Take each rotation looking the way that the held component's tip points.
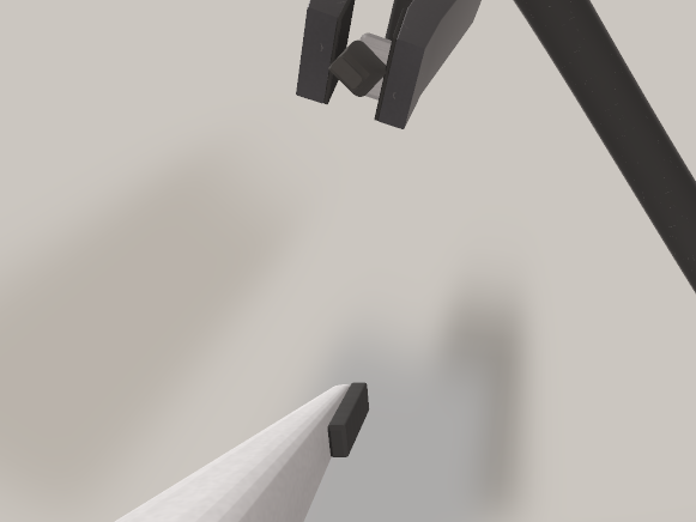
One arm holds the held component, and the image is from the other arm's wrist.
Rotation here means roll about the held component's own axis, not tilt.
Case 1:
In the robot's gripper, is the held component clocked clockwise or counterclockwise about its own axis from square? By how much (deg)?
counterclockwise, 29°
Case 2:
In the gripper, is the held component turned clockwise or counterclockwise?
counterclockwise
